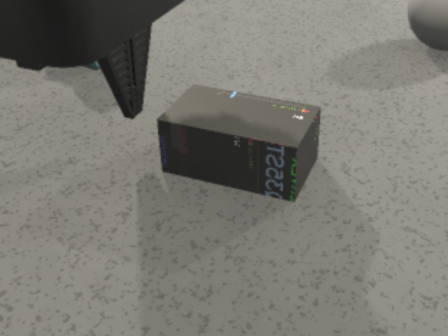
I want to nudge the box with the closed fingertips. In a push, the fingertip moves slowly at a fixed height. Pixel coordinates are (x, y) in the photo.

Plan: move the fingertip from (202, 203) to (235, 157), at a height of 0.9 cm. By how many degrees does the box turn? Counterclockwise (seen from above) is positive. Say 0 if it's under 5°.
0
